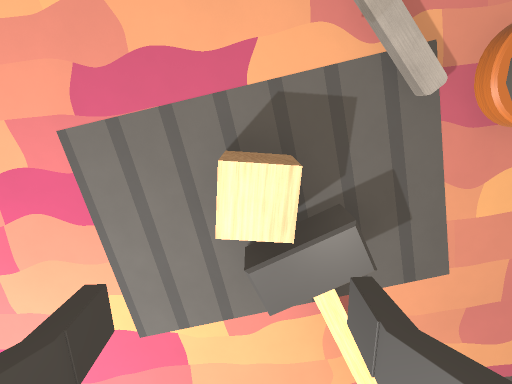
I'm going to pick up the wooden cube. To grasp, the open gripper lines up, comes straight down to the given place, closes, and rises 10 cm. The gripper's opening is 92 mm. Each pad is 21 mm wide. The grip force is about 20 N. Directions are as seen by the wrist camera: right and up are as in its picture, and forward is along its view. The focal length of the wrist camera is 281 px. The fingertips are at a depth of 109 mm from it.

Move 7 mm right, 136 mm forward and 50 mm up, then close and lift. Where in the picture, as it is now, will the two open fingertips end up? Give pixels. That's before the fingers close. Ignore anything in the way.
[199, 186] and [305, 183]

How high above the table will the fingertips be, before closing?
19 mm

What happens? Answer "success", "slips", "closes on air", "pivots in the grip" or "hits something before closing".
success
